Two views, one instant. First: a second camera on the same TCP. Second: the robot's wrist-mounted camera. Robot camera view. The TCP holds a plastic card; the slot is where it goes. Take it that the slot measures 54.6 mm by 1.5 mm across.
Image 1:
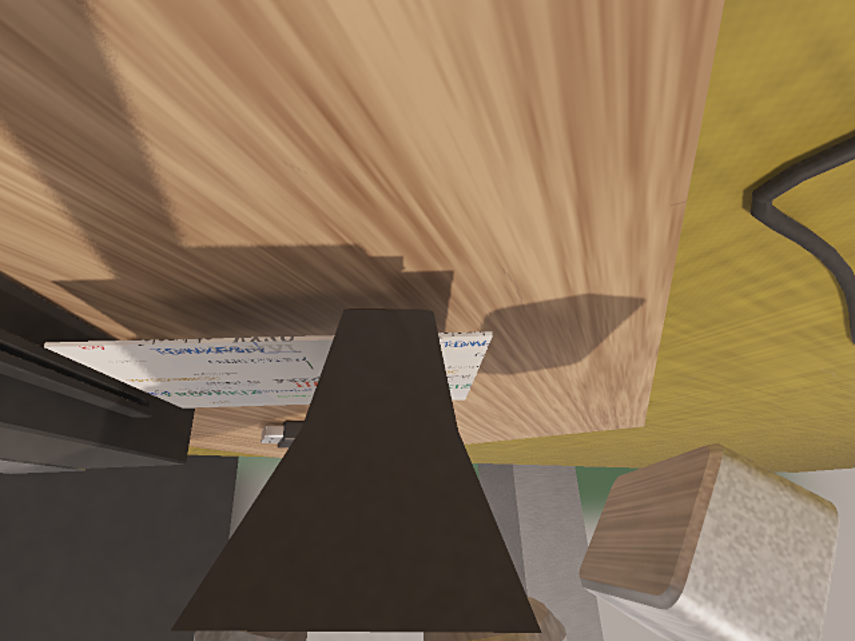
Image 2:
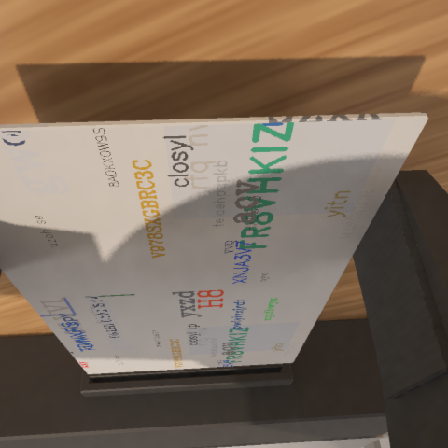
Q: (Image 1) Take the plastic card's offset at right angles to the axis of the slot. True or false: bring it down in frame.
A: False
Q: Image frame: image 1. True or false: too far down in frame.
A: True
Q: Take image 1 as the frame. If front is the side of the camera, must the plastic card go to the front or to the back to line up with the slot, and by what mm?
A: To the front, 1.1 mm.
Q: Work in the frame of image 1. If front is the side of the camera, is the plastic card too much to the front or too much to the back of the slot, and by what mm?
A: Too much to the back, 1.1 mm.
